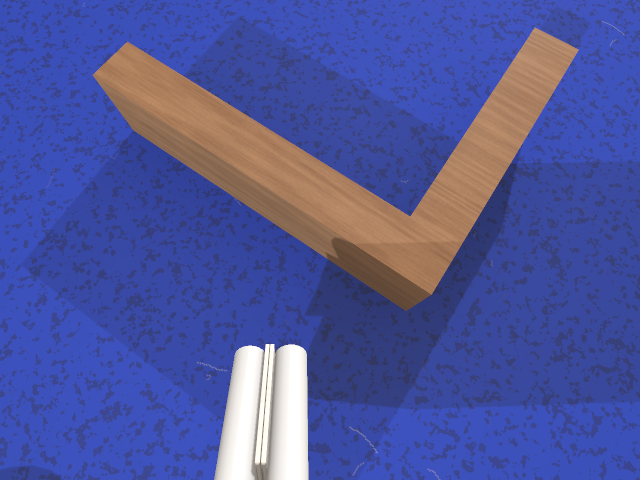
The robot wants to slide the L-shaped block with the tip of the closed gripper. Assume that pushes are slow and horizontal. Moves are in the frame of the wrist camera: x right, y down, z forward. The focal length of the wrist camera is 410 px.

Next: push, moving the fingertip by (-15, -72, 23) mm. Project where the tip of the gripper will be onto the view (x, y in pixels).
(235, 131)

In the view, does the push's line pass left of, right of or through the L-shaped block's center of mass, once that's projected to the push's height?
Left of it

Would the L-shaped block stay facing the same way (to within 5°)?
No.

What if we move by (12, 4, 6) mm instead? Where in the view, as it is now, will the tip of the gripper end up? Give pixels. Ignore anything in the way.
(311, 364)
